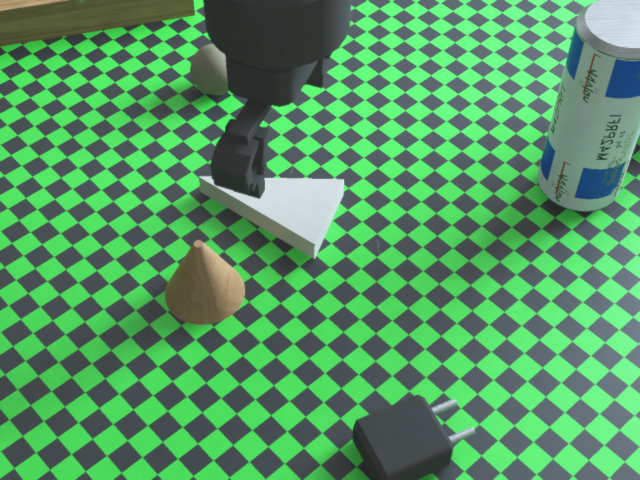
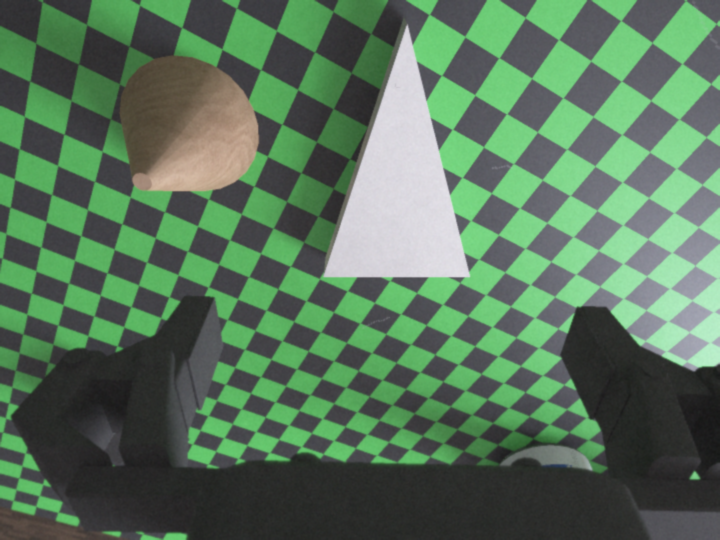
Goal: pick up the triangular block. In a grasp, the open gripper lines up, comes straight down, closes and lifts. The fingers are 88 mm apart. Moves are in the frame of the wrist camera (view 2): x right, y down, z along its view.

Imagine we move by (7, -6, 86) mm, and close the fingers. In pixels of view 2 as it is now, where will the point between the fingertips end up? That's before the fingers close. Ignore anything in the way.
(396, 290)

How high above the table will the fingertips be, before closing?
3 mm

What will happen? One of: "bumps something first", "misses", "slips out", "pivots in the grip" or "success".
misses
